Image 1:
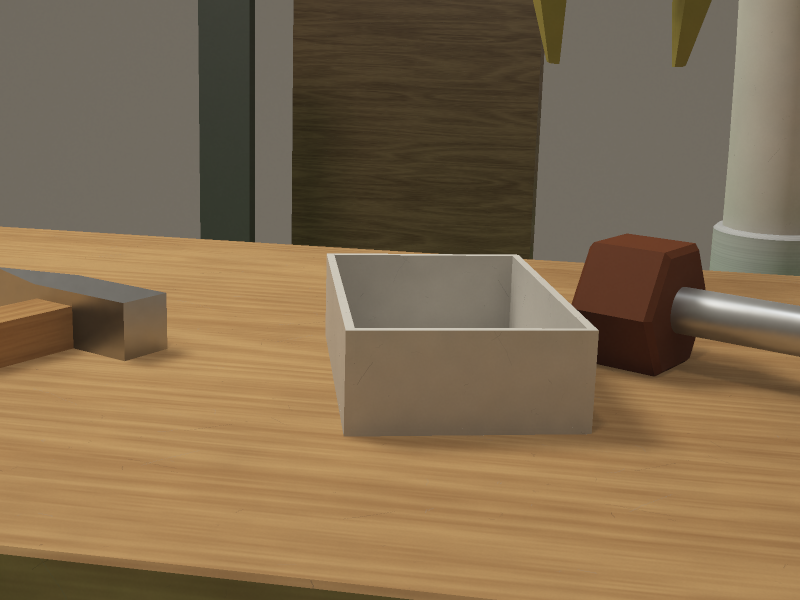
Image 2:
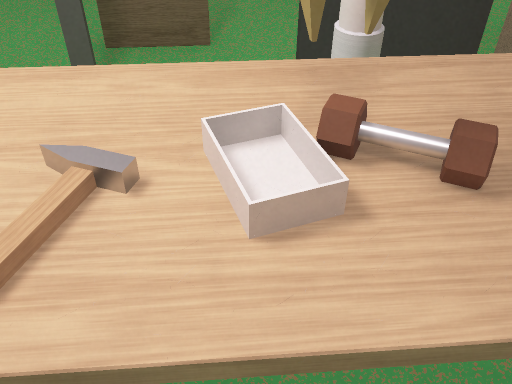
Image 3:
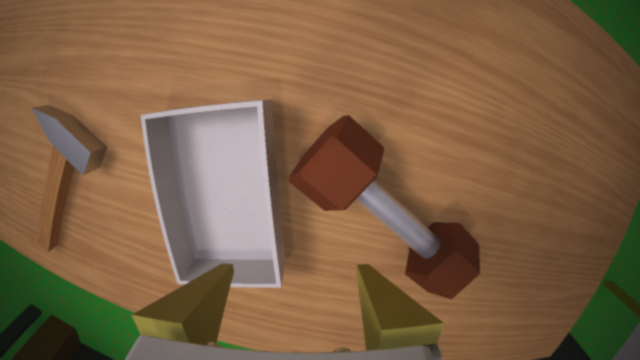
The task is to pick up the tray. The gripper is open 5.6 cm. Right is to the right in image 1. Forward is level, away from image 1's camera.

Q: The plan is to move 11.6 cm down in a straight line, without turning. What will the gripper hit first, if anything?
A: The dumbbell
